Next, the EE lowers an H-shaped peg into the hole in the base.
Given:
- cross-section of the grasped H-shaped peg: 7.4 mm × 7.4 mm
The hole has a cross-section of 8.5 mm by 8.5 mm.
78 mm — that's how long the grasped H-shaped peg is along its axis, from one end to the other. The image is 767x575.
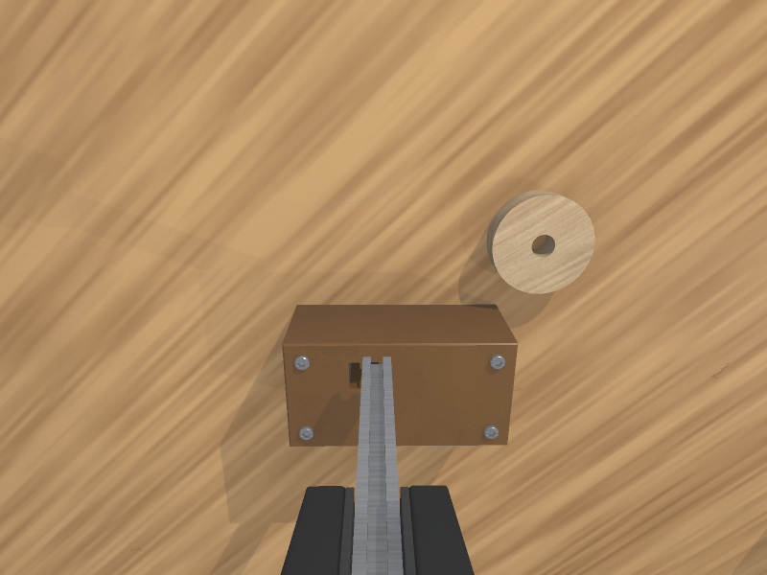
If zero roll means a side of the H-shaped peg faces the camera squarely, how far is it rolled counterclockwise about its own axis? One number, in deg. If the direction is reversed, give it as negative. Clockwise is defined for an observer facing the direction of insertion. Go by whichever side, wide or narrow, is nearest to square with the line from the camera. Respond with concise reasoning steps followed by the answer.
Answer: Across its leading end, its midline runs from [362, 368] to [390, 368]
Square to the camera, that would run from [362, 368] to [390, 368]
So it's rolled about 0°
Final answer: 0
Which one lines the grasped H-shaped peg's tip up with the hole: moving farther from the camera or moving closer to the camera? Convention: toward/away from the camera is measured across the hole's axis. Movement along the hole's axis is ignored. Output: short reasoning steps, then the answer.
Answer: Leading end at [376, 368], hole at [363, 375]
Gap along the axis ≈ 8.2 mm
Pushed straight in, it lands at [376, 354]
Its miss has a component of 21.4 px closer to the camera
Scale that way ≈ 3.12 px/mm
Offset = 21.4 / 3.12 = 6.9 mm
Final answer: farther
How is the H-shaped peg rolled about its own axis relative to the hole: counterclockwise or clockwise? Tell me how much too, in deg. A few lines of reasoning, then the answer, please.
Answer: Across its leading end, its midline runs from [362, 368] to [390, 368]
Matched to the hole, that would run from [362, 368] to [390, 368]
So it's rolled about 0°
Final answer: 0 degrees
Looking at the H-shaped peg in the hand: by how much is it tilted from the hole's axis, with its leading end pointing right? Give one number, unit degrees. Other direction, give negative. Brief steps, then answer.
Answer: Leading end at [376, 368]
50 mm back along its center line: [377, 509]
If it were straight, that would be at [377, 509]
The difference has a component of 0.0 px left
At about 5.68 px/mm, that's 0.0 / 5.68 = 0.0 mm
Its rear end leans asin(0.0 / 50) = 0° that way
Final answer: 0
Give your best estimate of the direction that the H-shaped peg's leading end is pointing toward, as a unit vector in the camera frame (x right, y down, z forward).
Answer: [-0.01, -0.35, 0.94]
